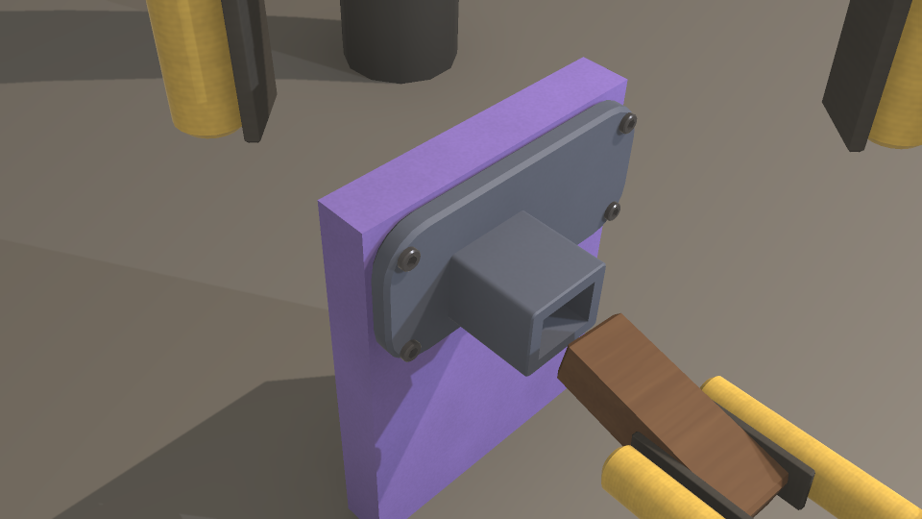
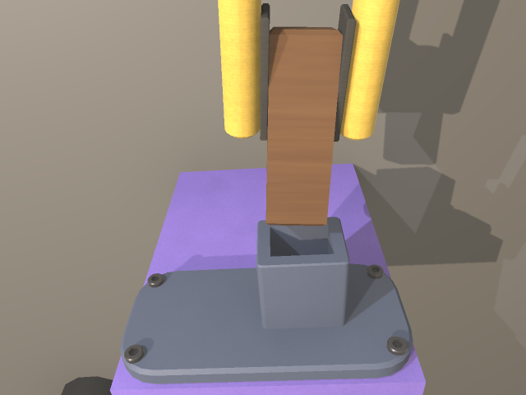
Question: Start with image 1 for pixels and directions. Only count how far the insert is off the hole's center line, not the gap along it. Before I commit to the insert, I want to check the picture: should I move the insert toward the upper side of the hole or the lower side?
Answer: Move it toward the upper side in the picture.

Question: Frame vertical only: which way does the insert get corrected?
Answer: Toward the top

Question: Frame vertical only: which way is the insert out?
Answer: Toward the bottom

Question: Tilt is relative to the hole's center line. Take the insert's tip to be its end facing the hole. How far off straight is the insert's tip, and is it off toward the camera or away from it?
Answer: 5°, toward the camera

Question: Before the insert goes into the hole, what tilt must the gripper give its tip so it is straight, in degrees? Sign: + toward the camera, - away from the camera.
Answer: -5°

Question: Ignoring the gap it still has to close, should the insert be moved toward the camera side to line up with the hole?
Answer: Yes

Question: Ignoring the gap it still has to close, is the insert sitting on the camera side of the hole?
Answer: No

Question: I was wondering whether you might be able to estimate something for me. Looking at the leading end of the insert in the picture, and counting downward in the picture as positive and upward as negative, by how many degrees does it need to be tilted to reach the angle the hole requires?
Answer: +9°

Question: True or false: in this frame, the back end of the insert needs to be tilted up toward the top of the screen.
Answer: True
